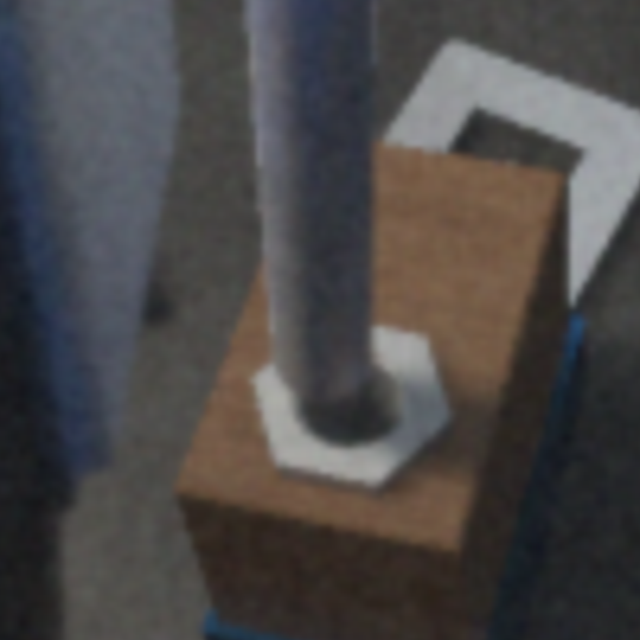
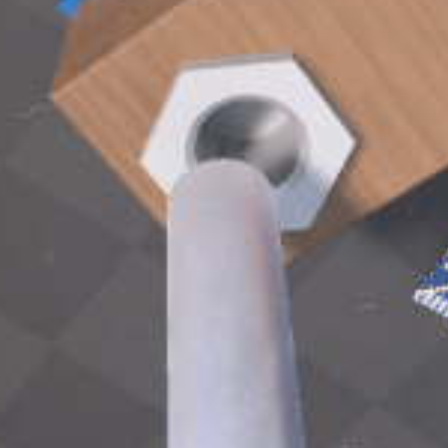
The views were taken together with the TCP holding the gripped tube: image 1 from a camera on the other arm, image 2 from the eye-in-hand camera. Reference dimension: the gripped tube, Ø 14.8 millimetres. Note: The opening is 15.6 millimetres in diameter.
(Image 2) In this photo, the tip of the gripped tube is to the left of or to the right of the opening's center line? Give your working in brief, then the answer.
Tip at (221, 205), opening at (247, 151)
Gap along the axis ≈ 16.5 mm
Pushed straight in, it lands at (221, 157)
Its miss has a component of 26.9 px left
Scale that way ≈ 6.85 px/mm
Offset = 26.9 / 6.85 = 3.9 mm
So: Left
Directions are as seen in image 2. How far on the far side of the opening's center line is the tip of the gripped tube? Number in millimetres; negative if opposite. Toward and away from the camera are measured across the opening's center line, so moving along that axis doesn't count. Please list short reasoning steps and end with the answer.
Image 2: tip at (221, 205), opening at (247, 151)
Image 1: tip at (323, 356), opening at (351, 398)
Let g be the gap along the axis, d the offset away from image 2's camera, and s the offset to the right in image 2
s ≈ -3.9 mm
In image 2 it looks 7.2 mm out along the axis: 0.4 g + 0.92 d + 0.02 s = 7.2
In image 1 it looks 6.6 mm out along the axis: 0.54 g - 0.71 d + 0.44 s = 6.6
Solving: g = 16.4 mm, d = 0.8 mm
So: 0.8
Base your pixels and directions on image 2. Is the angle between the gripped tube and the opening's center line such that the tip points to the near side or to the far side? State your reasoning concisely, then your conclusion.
If it were straight, the gripped tube would be seen about 25° from end-on
It's seen about 31° from end-on
Its rear end leans 31 - 25 = 6° to the far side, so its tip points to the near side
So: Near side
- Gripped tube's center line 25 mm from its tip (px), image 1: (320, 264)
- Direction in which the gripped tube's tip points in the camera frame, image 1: [-0.06, 0.66, 0.75]
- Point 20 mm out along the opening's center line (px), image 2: (251, 209)
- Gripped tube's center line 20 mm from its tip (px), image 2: (226, 287)
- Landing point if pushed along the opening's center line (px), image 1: (334, 416)
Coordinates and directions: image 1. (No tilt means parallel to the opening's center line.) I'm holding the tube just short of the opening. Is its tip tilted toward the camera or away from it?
Away from the camera.
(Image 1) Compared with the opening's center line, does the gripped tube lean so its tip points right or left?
Left
